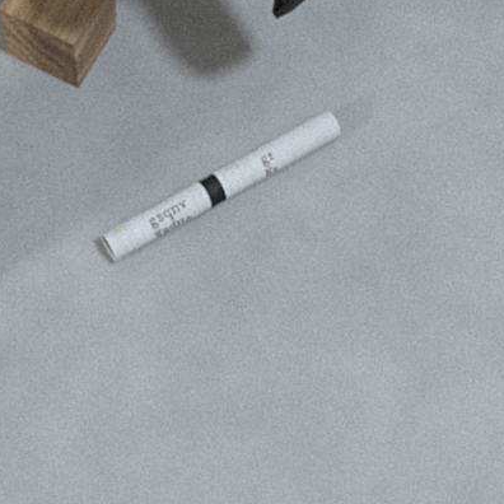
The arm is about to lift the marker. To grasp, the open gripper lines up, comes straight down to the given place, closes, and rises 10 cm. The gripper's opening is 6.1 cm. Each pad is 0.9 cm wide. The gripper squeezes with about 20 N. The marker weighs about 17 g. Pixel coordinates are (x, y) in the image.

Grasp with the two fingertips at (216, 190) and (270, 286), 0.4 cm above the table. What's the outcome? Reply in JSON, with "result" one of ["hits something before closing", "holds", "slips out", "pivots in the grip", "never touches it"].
{"result": "hits something before closing"}
